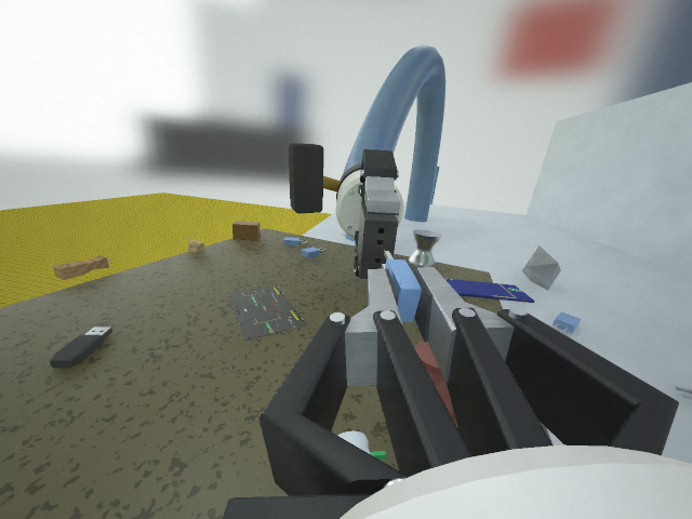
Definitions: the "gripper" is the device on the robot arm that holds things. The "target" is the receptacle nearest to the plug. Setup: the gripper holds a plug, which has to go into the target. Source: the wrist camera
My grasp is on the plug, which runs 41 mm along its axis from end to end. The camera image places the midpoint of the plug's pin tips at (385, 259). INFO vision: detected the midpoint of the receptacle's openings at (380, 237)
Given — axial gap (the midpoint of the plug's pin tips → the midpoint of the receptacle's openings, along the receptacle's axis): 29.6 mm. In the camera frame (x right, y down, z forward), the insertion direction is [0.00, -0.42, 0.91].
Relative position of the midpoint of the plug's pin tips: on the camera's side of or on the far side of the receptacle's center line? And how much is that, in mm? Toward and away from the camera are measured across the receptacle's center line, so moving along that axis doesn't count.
1.4 mm to the far side

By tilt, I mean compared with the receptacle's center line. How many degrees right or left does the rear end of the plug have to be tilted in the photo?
4° left.

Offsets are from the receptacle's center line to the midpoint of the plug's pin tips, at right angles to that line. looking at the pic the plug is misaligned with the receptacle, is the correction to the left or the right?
to the right

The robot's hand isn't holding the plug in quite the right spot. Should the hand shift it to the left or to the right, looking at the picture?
It should shift it to the right.

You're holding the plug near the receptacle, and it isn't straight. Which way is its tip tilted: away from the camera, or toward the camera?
toward

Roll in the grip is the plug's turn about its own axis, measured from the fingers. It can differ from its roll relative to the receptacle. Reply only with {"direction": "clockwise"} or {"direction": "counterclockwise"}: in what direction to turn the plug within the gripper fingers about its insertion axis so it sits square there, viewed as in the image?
{"direction": "counterclockwise"}
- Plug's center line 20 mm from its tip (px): (394, 279)
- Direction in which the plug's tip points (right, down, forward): [-0.09, -0.47, 0.88]
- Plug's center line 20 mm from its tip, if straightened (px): (390, 277)
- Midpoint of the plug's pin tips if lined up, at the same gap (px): (387, 256)
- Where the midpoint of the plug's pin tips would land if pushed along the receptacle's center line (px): (379, 239)
